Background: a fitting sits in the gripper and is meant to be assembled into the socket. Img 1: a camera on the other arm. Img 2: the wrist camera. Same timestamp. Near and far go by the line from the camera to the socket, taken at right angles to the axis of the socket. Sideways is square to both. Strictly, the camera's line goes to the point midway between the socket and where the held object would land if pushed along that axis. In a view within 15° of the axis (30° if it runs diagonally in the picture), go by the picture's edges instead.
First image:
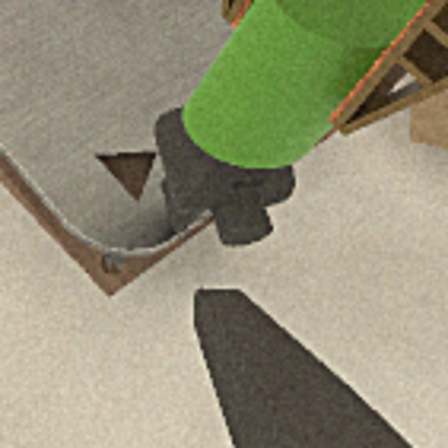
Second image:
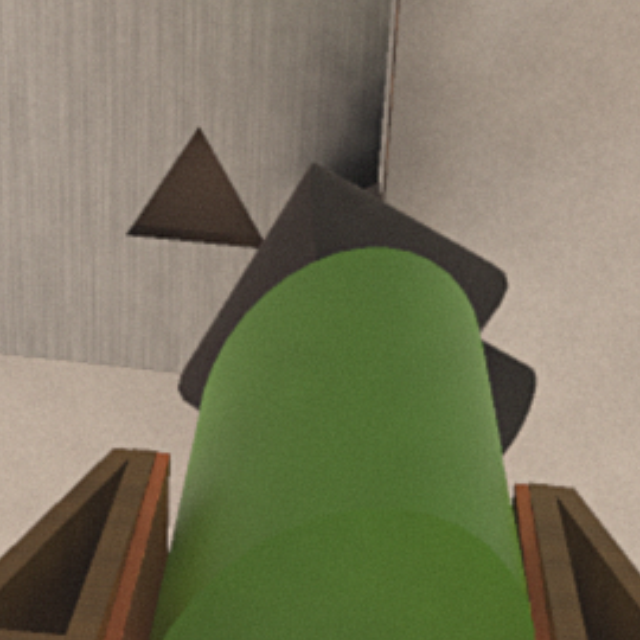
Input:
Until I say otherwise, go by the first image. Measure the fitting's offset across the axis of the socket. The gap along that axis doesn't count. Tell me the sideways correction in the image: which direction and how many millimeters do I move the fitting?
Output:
Left, 14 mm
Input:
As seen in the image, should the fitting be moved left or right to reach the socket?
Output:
Left
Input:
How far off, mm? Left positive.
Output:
-14 mm
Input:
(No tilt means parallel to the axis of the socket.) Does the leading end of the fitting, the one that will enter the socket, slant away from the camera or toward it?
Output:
toward
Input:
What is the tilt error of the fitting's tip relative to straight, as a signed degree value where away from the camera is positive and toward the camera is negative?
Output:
-3°
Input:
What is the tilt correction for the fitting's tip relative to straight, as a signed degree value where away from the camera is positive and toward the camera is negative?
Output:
+3°
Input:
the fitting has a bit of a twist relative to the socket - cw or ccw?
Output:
cw
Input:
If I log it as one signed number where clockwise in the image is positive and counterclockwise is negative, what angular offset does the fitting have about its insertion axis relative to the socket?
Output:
27°
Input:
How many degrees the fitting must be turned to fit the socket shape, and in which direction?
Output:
27° counterclockwise
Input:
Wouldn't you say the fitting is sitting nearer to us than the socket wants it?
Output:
Yes
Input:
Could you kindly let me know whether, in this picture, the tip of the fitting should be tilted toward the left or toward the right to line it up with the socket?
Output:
The tip should be tilted toward the right.
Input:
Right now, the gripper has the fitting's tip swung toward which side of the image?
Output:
Left
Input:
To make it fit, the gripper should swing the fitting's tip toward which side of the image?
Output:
Right
